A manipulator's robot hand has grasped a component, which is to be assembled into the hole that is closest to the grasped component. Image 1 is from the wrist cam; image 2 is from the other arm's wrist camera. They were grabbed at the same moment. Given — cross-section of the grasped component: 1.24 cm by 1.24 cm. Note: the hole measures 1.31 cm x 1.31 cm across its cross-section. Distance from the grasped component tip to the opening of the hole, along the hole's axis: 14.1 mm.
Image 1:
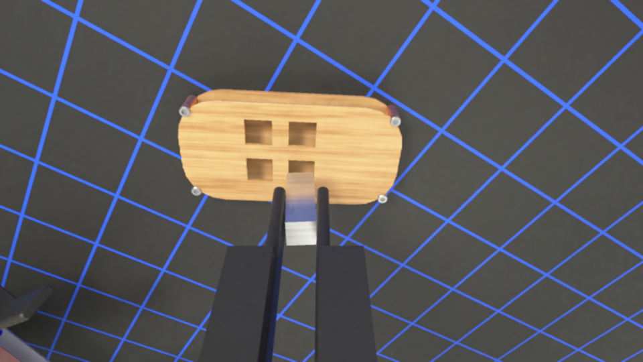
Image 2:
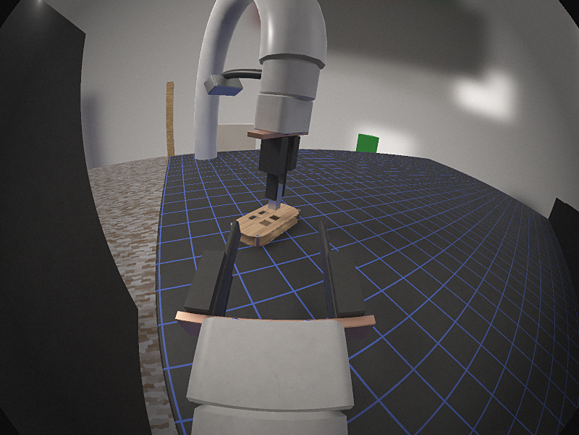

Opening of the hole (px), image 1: (301, 171)
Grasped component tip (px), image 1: (300, 183)
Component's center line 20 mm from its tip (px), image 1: (300, 210)
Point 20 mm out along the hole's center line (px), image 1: (299, 194)
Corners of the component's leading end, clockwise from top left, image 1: (286, 172), (313, 172), (313, 193), (287, 194)
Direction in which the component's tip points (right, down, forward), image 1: [-0.05, -0.57, 0.82]
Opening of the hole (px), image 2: (274, 217)
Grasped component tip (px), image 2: (274, 207)
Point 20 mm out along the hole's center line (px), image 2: (275, 204)
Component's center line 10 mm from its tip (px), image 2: (274, 201)
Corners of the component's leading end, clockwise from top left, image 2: (267, 207), (272, 205), (280, 208), (275, 210)
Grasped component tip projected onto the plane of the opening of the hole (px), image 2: (273, 216)
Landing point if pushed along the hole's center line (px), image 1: (301, 167)

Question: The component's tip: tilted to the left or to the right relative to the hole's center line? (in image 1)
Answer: Left

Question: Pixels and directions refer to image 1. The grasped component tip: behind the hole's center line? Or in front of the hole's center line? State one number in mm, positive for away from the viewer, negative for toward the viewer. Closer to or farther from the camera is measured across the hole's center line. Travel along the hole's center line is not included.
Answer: -2

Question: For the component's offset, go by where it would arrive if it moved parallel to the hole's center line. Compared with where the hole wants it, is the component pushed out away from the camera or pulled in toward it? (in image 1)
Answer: Pulled in
